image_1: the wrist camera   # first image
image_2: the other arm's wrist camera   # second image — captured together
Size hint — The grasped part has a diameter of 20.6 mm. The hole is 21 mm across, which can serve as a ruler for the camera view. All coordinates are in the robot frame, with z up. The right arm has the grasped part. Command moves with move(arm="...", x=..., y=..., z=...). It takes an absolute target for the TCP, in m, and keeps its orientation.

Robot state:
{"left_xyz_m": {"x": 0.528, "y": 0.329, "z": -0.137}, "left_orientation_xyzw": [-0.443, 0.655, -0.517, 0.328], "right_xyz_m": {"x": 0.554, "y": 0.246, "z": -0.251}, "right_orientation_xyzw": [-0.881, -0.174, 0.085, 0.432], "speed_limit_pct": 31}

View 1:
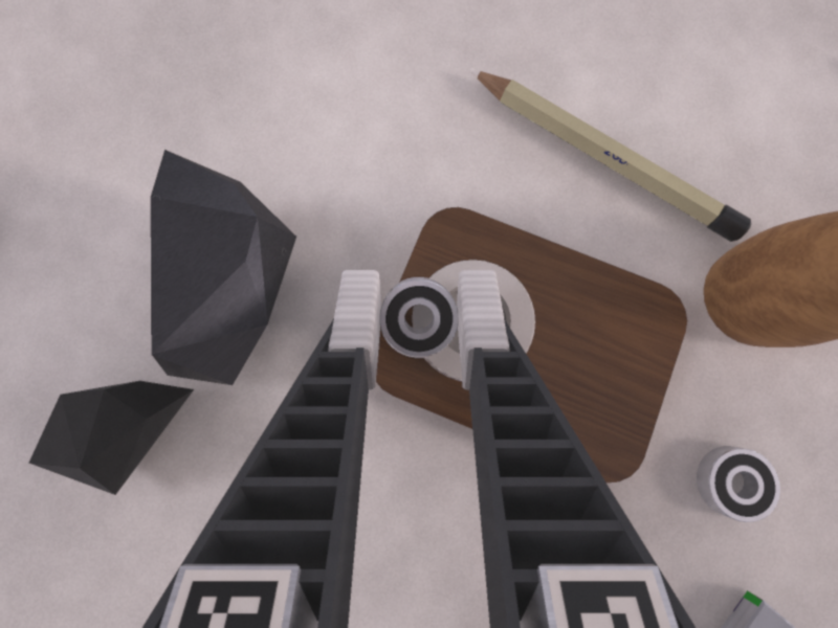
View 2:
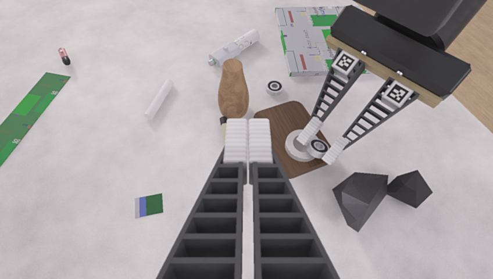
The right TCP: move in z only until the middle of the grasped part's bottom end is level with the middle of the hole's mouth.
move(arm="right", x=0.554, y=0.246, z=-0.256)
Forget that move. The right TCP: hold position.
move(arm="right", x=0.554, y=0.246, z=-0.251)
